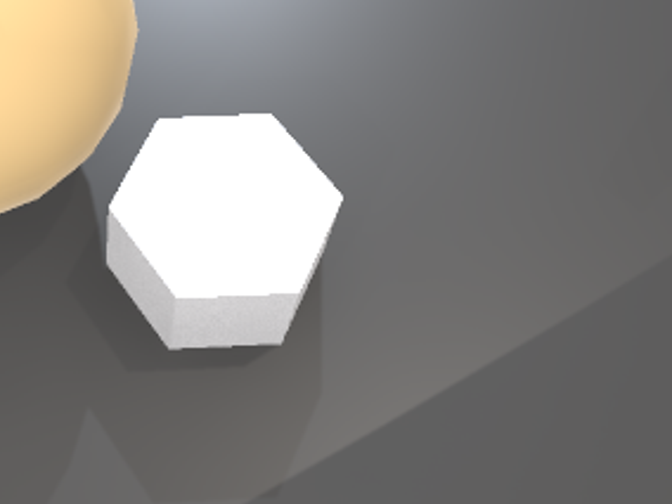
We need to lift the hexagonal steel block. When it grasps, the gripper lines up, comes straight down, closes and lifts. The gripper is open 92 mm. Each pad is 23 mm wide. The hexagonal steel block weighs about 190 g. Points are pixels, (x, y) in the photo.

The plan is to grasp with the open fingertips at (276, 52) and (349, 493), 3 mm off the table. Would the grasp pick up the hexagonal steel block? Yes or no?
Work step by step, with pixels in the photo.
Way in: clear.
The fingers overlap it by 19 mm from their tips.
Width at the pads: 35 mm
Once gripped, the pads press on it head-on.
Weight: about 190 g
Center of mass: (220, 231), 13 mm horizontally from the middle of where it's gripped
The pads can hold that.
Answer: Yes
